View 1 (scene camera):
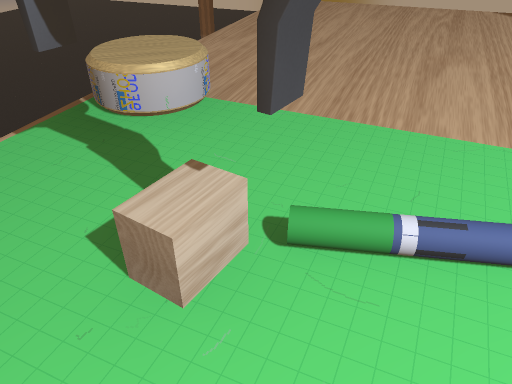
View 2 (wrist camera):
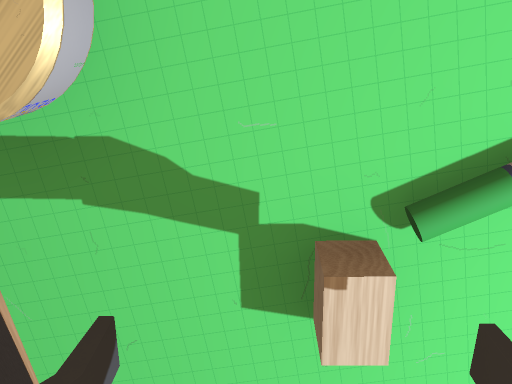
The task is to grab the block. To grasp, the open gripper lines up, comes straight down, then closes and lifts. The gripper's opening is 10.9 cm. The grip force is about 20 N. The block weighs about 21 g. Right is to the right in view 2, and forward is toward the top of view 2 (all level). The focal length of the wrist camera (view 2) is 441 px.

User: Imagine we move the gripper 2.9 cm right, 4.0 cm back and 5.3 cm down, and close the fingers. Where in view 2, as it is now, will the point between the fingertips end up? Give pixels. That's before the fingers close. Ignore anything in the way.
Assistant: (349, 344)

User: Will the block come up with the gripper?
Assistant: Yes.

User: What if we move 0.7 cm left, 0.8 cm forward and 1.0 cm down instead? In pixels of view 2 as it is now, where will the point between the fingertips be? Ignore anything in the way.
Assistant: (270, 302)

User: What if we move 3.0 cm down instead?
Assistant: (289, 292)

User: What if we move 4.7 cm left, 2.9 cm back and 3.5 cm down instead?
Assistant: (171, 347)
